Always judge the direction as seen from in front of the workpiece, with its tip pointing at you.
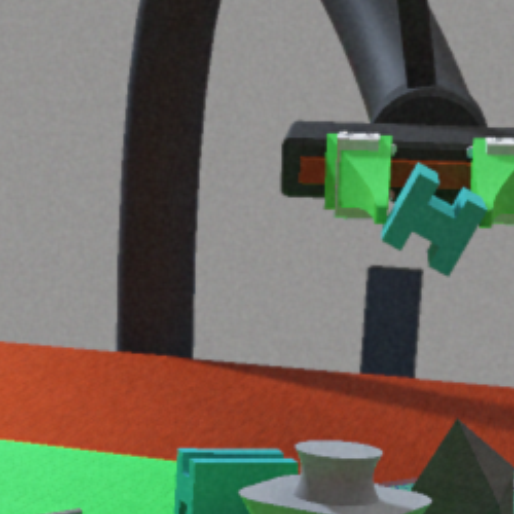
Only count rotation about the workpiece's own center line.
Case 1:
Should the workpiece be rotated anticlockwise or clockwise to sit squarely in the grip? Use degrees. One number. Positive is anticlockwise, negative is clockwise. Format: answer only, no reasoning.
27

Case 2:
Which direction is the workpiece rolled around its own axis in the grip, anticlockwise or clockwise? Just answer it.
Clockwise
